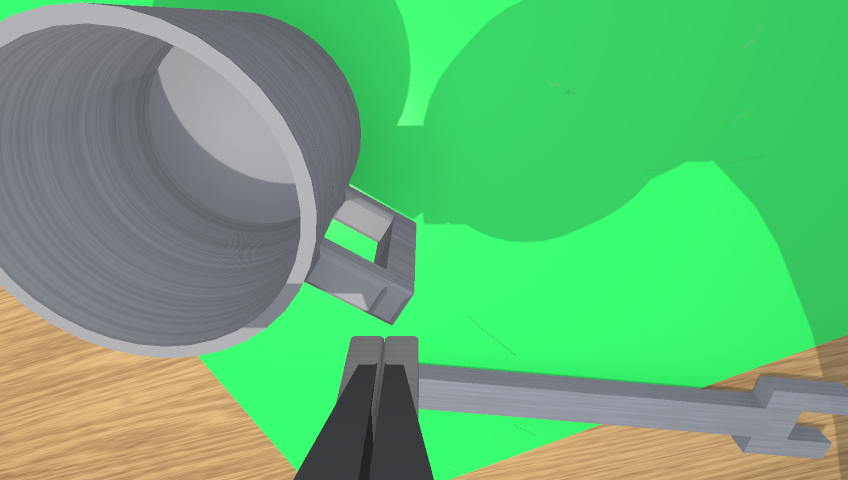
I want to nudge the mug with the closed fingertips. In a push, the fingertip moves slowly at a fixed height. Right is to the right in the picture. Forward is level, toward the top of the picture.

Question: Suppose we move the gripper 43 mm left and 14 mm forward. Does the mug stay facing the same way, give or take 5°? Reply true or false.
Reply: false

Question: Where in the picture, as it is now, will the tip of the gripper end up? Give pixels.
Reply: [212, 314]

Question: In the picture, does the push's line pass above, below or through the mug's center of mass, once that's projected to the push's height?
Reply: Below it

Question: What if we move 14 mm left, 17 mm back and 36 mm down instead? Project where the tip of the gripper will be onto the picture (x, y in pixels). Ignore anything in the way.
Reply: [353, 336]

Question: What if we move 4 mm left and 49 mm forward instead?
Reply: [360, 181]

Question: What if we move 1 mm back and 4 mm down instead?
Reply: [386, 355]

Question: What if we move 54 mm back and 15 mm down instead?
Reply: [393, 463]
